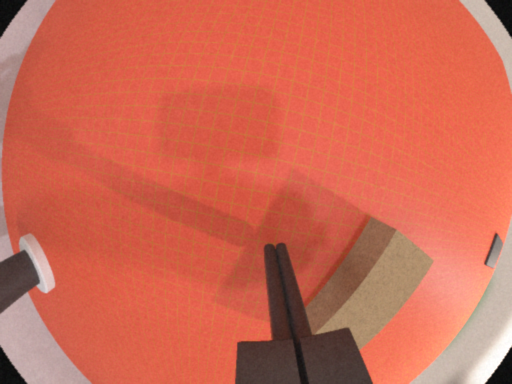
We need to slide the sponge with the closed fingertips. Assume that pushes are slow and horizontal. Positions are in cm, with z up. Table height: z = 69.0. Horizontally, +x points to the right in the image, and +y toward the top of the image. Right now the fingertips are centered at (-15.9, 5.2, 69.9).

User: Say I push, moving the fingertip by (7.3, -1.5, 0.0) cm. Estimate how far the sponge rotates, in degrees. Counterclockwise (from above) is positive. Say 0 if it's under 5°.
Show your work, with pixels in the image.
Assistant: The push goes from (274, 253) to (372, 261).
In the image, it goes mostly right.
The center of mass is at (367, 296). Projected to the push's height, it's at (364, 292).
The push's line passes above the center of mass.
Pushing right, above the center of mass, turns it clockwise.
Answer: -22

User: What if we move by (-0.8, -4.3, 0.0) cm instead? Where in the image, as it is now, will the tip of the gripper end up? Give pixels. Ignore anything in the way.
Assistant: (260, 304)

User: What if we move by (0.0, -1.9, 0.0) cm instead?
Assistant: (273, 278)

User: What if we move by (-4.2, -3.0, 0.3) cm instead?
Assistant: (210, 292)
